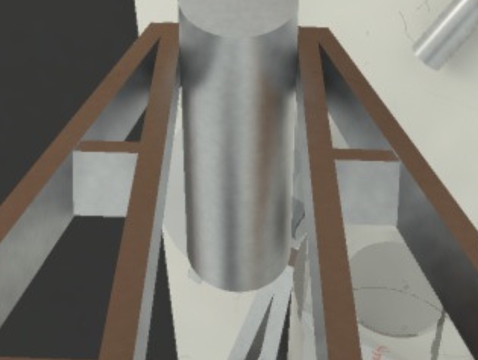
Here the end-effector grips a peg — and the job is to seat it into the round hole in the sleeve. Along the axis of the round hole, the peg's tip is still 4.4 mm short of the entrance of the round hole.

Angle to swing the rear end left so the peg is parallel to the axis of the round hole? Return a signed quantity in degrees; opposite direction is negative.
-1
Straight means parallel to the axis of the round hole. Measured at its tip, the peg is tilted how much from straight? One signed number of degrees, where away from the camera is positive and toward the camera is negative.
-2°
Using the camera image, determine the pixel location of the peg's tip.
(238,247)
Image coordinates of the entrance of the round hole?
(395,282)
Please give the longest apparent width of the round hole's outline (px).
109 px
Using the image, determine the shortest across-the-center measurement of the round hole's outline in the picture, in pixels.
91 px
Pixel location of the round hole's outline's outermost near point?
(394,329)
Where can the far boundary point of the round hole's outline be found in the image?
(396,237)
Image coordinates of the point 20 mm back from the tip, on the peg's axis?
(238,125)
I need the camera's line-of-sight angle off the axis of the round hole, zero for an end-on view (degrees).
35°
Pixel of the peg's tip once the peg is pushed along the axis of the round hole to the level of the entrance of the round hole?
(238,271)
